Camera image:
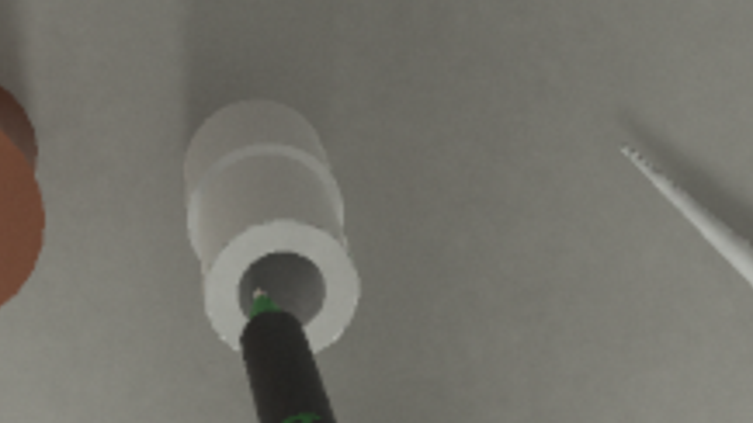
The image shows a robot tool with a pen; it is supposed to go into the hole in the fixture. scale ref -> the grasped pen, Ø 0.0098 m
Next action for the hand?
Tilt the pen's rear end 2.4 degrees left, pivoting on its leading end. Shift the pen 3.6 mm right and 4.0 mm away from the camera. Then guide it straight in.
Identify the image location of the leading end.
(258, 292)
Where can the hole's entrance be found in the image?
(281, 292)
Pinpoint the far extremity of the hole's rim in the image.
(289, 332)
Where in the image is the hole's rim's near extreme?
(273, 252)
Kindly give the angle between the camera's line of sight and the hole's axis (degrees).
22.8 degrees
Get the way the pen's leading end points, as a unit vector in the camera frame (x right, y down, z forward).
[-0.01, -0.45, 0.89]
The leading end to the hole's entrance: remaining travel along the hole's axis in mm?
7.4 mm
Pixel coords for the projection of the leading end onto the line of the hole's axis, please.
(285, 310)
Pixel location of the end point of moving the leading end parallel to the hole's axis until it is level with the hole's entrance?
(255, 275)
